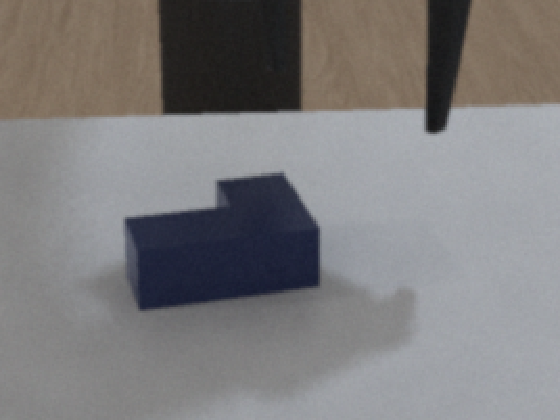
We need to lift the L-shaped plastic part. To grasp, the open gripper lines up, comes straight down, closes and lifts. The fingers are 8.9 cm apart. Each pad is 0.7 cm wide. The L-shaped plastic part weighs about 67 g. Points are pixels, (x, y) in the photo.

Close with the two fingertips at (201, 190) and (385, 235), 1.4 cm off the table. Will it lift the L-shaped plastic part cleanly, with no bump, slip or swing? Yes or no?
No
